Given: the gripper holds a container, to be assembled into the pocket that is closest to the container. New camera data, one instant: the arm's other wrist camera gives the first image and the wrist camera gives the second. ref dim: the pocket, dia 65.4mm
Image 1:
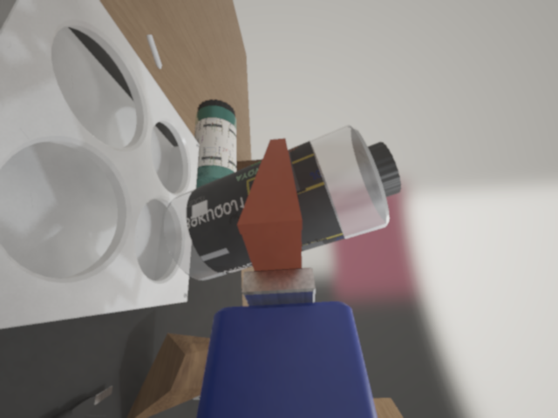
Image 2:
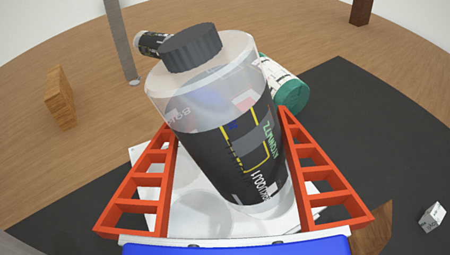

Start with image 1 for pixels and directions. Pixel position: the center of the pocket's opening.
[164, 238]
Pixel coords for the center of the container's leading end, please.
[196, 236]
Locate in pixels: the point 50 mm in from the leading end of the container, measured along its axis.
[257, 214]
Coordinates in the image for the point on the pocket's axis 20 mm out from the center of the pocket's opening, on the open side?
[188, 236]
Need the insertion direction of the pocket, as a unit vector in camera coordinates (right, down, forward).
[-1.00, 0.08, 0.05]
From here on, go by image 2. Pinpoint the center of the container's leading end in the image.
[256, 181]
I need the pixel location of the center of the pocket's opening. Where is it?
[265, 189]
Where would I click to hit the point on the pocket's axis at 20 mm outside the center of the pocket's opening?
[267, 179]
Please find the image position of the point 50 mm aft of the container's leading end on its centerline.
[239, 146]
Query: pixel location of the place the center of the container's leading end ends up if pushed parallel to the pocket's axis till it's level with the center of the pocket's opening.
[253, 198]
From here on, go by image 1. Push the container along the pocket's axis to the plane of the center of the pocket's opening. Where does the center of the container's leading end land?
[152, 239]
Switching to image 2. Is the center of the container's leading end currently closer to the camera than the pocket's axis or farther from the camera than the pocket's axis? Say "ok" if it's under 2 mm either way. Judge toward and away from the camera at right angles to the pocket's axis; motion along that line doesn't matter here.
Closer
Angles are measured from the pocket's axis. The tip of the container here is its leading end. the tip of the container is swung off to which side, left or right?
right
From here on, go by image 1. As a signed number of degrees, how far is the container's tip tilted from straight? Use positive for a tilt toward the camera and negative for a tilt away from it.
-13.2°
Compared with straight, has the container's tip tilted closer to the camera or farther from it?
Farther from the camera.
